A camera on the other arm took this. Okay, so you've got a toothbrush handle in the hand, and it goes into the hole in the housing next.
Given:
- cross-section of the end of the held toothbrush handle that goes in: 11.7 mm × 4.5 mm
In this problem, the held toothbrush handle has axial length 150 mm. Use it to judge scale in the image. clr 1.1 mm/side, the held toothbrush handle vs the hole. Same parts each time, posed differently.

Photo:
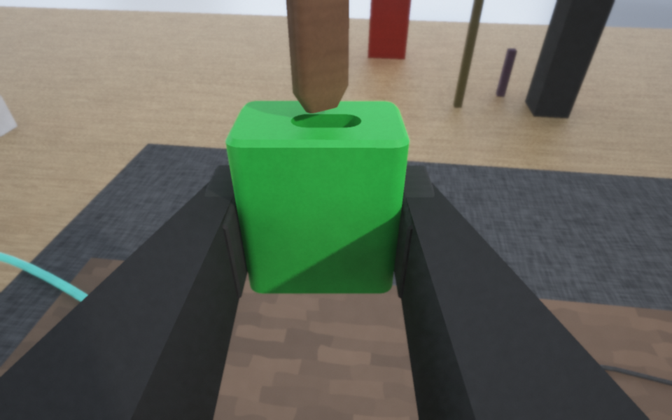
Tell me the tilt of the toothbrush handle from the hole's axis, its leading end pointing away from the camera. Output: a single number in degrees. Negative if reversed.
+1

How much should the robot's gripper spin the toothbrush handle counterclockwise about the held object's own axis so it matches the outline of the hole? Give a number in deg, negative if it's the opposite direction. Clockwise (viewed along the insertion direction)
-32
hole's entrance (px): (326, 120)
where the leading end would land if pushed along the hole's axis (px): (321, 118)

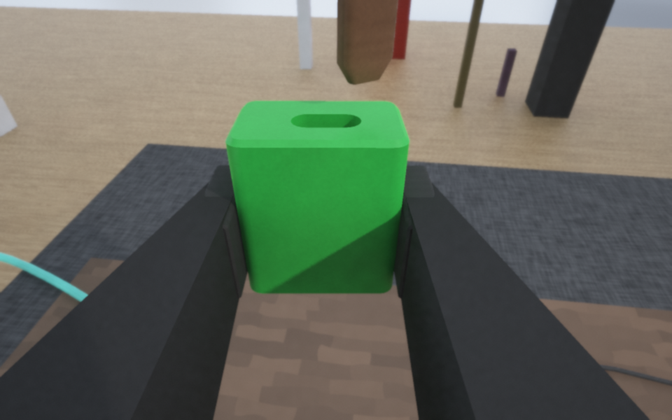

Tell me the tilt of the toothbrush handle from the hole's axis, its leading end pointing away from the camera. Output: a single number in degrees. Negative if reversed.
+5

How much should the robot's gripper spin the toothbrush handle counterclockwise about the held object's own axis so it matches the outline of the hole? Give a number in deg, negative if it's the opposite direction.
-28
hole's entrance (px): (326, 120)
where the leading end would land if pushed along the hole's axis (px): (362, 112)

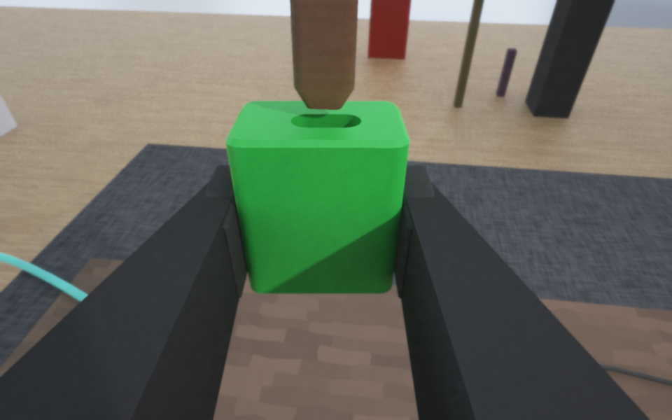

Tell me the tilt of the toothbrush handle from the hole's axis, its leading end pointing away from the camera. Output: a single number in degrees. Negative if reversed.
+1

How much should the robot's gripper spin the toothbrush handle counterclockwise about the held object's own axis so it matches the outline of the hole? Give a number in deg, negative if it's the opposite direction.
+3
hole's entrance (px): (326, 120)
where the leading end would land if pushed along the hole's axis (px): (324, 117)

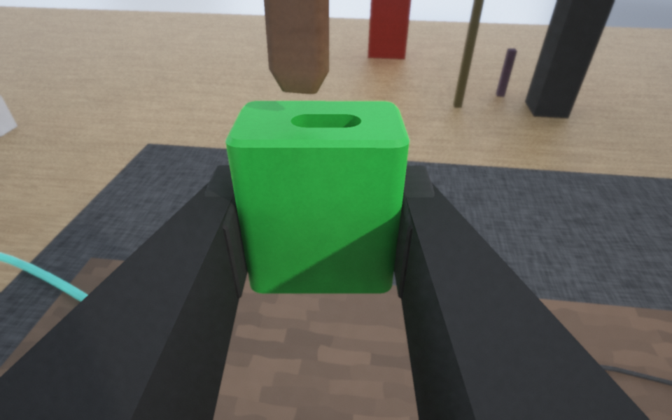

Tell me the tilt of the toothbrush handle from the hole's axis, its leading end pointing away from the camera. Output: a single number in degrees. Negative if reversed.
-5

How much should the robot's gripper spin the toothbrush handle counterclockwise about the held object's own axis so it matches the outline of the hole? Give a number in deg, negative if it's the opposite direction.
+16
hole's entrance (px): (326, 120)
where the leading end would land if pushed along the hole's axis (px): (301, 119)
